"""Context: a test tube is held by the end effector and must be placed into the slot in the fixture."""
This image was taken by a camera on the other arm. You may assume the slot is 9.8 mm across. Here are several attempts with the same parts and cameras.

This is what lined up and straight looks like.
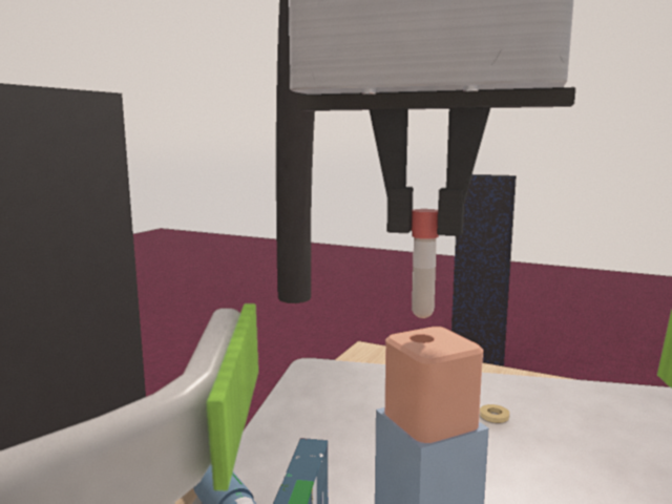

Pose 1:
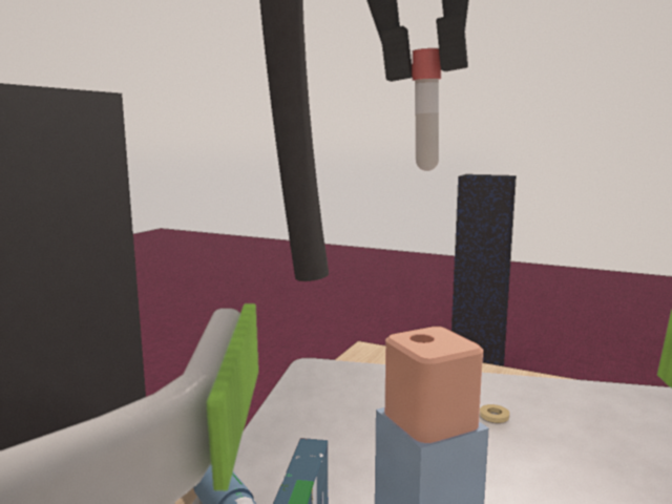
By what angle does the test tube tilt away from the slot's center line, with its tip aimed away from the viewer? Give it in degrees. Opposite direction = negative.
1.0
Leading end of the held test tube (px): (427, 171)

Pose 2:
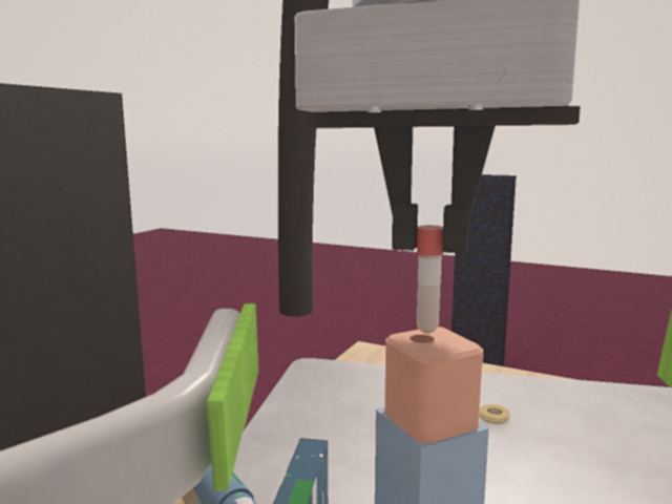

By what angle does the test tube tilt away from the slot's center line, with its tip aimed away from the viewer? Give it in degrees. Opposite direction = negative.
1.1
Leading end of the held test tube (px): (427, 332)

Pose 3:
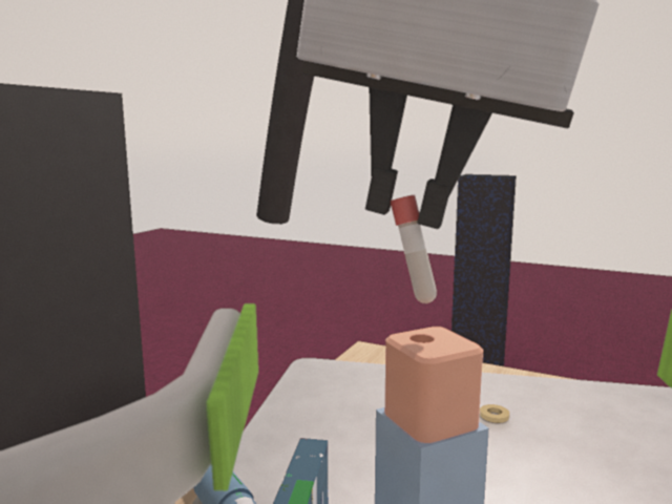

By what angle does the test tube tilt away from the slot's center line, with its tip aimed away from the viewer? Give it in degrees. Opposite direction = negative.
-10.2
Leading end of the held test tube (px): (428, 302)

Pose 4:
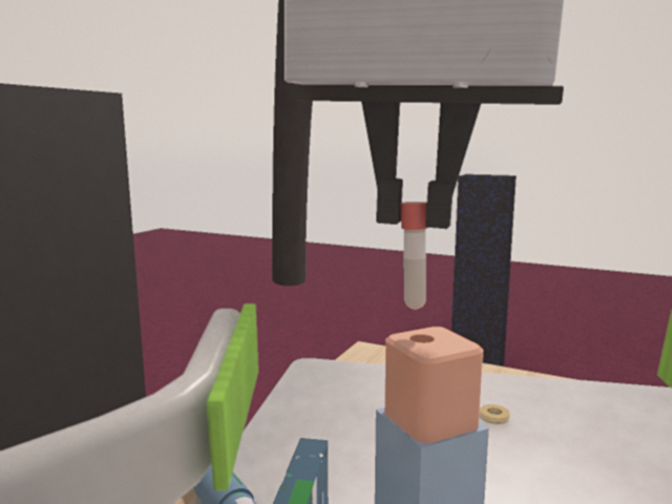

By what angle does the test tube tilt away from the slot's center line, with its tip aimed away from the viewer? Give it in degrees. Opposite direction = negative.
-1.9
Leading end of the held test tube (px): (415, 308)

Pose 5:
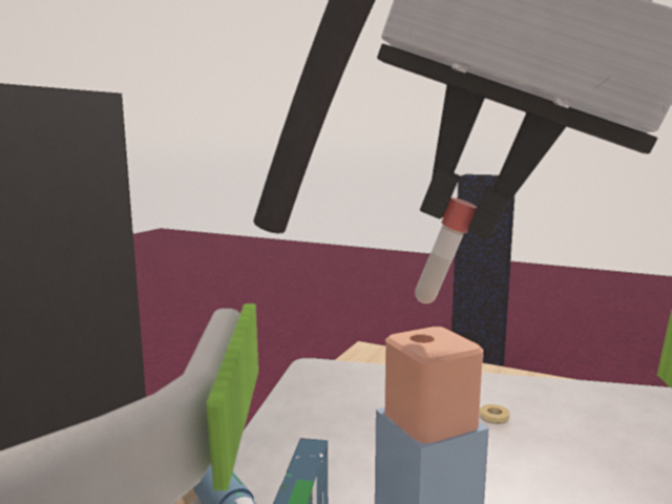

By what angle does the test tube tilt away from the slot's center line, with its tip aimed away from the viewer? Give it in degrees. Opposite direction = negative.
3.0
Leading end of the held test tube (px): (422, 301)

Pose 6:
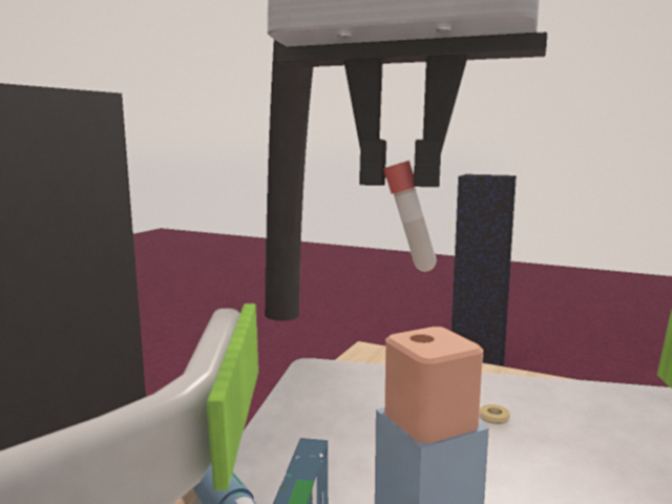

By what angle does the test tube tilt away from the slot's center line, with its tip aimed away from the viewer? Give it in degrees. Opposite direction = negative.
-0.6
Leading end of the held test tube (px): (427, 270)

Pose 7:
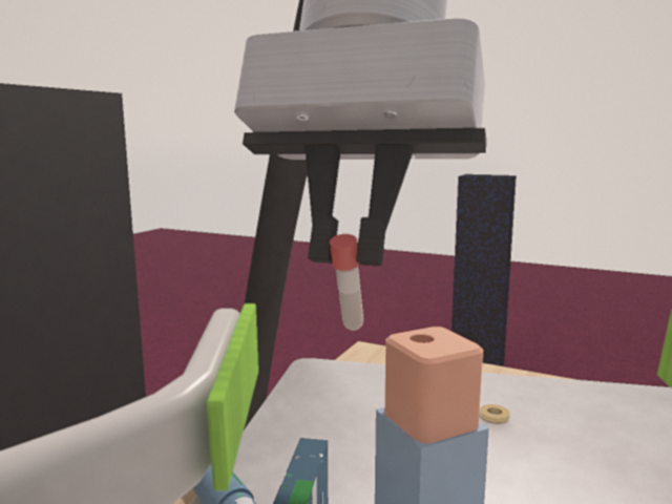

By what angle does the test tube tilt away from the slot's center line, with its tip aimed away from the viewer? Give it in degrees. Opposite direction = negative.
21.6
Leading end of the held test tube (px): (354, 327)
